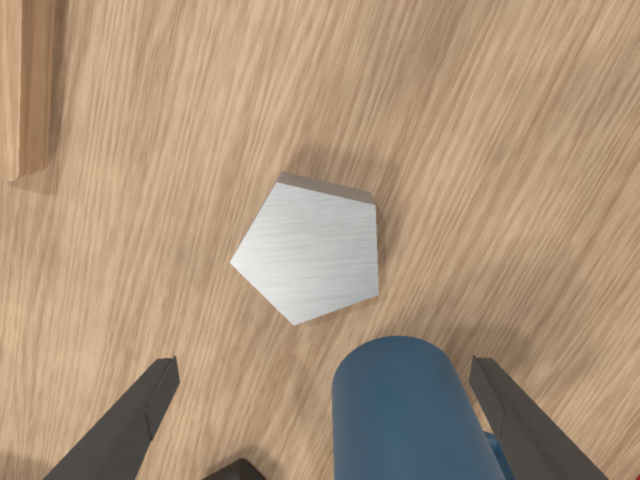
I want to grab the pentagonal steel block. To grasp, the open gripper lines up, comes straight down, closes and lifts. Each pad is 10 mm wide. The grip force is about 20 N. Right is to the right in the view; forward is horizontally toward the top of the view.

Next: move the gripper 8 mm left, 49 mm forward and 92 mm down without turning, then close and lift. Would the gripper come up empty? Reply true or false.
true

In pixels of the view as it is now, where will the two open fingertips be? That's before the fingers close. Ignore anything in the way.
(212, 154) and (401, 153)

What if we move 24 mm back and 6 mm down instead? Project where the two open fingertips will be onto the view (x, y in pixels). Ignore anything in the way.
(192, 416) and (455, 416)

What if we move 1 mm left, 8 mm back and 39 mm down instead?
(210, 323) and (433, 322)

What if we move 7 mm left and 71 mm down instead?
(211, 270) and (403, 269)

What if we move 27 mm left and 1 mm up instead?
(87, 370) and (380, 370)

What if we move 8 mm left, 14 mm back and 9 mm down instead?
(167, 386) and (432, 386)

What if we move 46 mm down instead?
(215, 295) and (432, 295)

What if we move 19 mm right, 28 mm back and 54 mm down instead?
(268, 343) and (466, 342)

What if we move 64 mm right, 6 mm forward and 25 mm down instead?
(379, 310) and (631, 309)
